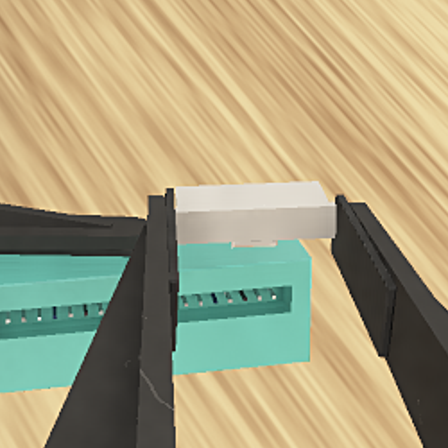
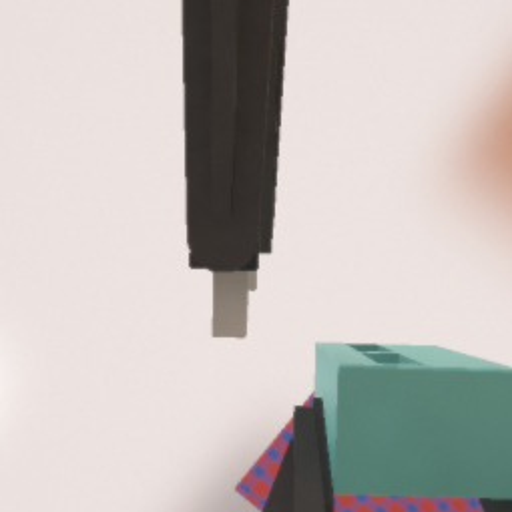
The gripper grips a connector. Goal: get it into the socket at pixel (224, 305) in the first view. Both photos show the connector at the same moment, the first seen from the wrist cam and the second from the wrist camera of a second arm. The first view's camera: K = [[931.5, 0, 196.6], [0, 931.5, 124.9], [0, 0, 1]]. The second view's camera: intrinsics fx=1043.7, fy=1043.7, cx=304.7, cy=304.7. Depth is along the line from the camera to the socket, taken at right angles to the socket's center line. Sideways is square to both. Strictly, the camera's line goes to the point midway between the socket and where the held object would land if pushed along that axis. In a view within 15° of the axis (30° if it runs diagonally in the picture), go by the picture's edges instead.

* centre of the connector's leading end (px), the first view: (247, 197)
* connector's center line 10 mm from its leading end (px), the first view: (252, 216)
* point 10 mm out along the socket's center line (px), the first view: (235, 328)
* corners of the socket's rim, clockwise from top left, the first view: (155, 297), (291, 285), (291, 312), (156, 325)
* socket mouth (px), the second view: (368, 347)
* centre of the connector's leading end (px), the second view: (231, 324)
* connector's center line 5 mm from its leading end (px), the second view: (232, 296)
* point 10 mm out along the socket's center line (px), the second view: (370, 288)
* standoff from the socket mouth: 3.1 mm
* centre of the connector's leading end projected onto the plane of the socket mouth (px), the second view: (230, 342)
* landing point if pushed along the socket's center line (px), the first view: (243, 191)
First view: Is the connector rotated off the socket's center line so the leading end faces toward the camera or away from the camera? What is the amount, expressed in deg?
3° away
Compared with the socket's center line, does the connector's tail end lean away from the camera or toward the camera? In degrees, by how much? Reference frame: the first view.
3° toward
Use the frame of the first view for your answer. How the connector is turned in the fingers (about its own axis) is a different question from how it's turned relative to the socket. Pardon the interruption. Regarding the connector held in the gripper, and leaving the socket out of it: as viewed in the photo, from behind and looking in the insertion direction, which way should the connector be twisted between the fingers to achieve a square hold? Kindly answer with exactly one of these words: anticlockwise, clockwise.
clockwise
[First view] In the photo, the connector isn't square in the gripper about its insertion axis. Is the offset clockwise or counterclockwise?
Counterclockwise
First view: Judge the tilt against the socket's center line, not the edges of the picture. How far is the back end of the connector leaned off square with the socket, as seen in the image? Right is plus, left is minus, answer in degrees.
-7°
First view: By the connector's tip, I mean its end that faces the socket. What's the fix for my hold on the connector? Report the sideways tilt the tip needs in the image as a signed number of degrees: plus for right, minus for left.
-7°
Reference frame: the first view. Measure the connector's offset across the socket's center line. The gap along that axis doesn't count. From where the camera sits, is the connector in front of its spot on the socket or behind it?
in front
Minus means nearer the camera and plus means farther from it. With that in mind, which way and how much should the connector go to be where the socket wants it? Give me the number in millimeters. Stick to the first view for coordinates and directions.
+19.5 mm
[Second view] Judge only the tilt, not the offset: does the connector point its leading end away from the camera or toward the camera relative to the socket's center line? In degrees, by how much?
8° away
